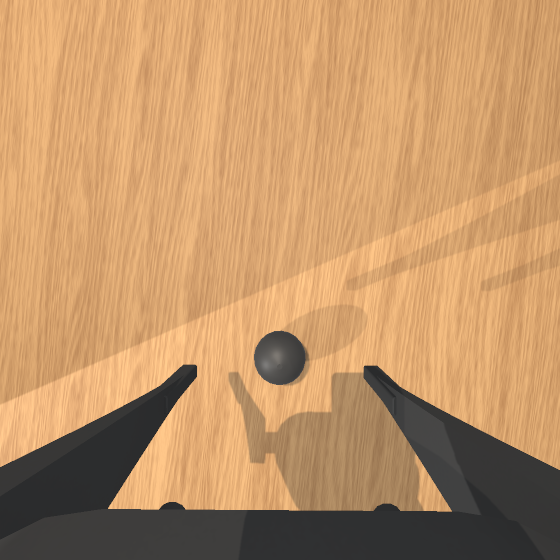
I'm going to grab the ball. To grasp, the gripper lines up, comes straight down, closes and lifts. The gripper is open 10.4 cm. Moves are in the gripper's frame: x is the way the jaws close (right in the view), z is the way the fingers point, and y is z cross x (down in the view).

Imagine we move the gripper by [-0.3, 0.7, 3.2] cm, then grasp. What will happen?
It slips out of the fingers as they lift.

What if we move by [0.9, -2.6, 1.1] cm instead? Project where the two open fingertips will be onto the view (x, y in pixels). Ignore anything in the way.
[216, 326] and [371, 327]

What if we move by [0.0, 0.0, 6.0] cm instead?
[220, 344] and [339, 344]
